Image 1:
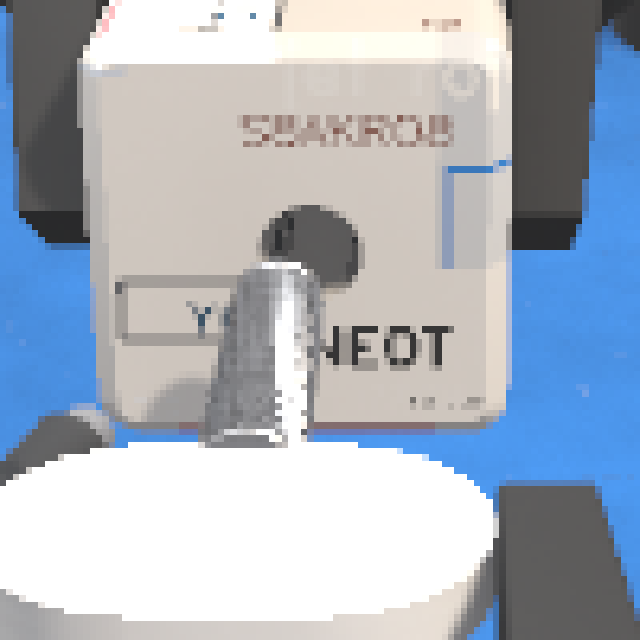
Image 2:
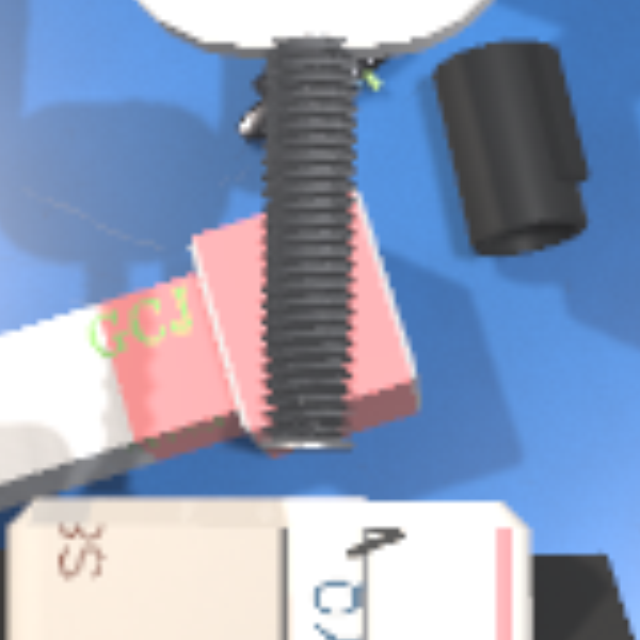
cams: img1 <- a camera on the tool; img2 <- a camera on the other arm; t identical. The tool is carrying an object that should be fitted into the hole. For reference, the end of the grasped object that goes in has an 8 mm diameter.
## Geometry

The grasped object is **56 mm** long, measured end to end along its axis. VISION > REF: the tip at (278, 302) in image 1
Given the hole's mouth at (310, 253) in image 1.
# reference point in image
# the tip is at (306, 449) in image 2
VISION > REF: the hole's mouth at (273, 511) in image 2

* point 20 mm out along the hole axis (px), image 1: (296, 356)
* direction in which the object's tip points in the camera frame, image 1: [-0.02, -0.33, 0.94]
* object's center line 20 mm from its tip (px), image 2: (309, 200)
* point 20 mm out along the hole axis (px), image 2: (276, 258)
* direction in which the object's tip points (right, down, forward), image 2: [0.00, 1.00, -0.10]
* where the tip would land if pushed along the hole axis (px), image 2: (306, 513)
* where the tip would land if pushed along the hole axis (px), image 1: (282, 277)
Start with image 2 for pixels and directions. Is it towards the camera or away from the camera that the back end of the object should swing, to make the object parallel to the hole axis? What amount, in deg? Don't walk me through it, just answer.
3° away
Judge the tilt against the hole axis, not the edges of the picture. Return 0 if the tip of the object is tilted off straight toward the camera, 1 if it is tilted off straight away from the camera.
1
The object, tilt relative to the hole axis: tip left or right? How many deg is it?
0°
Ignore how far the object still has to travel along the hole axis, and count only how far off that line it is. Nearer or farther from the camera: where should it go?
nearer
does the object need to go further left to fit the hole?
yes
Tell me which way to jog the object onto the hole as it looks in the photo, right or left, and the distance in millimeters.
Left, 2.6 millimeters
